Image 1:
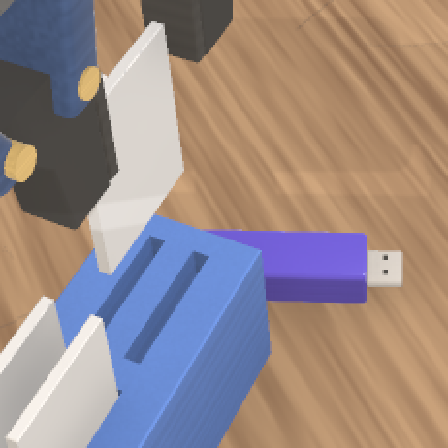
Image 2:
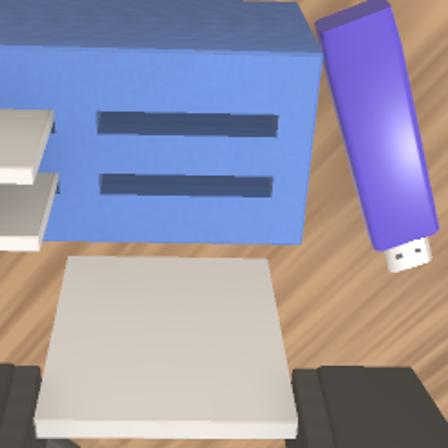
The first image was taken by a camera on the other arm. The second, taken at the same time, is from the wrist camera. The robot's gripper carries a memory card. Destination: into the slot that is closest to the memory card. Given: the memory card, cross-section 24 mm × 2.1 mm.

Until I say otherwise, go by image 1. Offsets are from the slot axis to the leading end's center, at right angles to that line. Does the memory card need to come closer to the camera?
No.
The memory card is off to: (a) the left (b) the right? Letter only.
a
